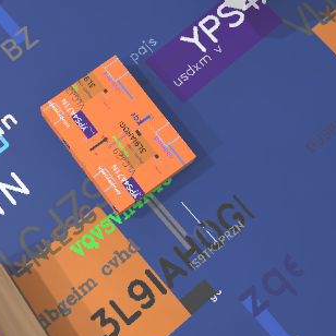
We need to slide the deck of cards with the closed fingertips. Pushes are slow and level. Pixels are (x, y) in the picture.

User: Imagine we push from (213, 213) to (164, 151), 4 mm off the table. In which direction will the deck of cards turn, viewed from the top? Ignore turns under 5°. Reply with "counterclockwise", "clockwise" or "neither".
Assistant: counterclockwise
